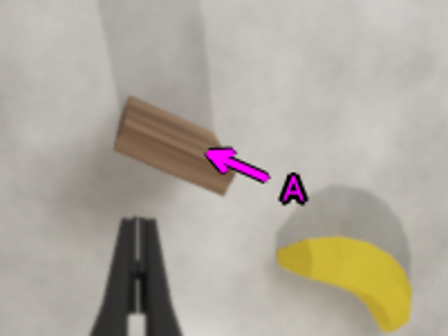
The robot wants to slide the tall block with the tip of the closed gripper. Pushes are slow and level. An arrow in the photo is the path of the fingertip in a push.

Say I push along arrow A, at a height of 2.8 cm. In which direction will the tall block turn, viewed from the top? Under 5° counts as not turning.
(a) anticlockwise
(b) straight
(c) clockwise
b
